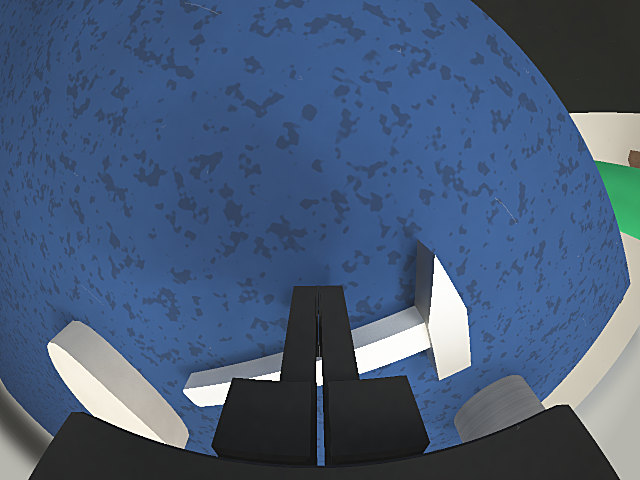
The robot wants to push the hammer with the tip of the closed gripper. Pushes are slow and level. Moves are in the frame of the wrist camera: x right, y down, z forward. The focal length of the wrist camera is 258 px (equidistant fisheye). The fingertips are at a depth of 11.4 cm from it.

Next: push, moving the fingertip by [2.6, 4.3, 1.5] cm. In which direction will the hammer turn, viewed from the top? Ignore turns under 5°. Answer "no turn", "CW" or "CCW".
CCW

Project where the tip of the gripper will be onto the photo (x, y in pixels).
[364, 371]

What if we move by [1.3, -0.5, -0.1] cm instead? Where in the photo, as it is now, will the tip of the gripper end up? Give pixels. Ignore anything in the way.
[346, 296]
